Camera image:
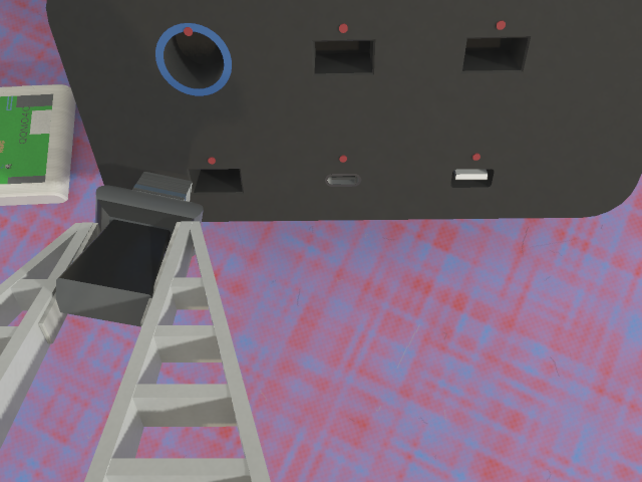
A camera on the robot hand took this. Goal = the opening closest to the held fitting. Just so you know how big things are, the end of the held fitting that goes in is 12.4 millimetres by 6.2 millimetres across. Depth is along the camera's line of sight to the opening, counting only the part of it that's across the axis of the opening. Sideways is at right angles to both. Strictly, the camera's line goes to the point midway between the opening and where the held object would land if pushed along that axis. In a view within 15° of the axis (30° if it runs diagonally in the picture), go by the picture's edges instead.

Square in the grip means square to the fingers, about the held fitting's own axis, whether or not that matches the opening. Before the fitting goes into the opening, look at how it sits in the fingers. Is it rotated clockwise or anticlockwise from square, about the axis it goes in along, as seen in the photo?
It's rotated clockwise from square.
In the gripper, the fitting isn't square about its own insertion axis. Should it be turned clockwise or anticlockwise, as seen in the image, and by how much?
anticlockwise, 15°
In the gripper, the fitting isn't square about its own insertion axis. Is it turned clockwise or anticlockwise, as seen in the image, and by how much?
clockwise, 15°
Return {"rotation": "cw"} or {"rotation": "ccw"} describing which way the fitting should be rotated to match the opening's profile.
{"rotation": "ccw"}
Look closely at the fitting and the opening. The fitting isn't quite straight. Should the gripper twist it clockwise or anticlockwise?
anticlockwise
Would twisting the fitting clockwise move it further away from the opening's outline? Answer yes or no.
Yes
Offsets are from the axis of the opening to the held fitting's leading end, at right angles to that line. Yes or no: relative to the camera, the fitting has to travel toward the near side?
No
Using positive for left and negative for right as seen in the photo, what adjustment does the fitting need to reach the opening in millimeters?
-11.7 mm
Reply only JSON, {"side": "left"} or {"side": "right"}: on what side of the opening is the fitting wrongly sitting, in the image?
{"side": "left"}
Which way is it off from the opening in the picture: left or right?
Left
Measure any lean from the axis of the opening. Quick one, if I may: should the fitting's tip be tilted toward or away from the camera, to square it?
Toward
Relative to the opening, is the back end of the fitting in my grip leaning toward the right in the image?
No
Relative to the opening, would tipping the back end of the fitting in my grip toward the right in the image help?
Yes
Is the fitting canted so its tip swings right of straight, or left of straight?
Right
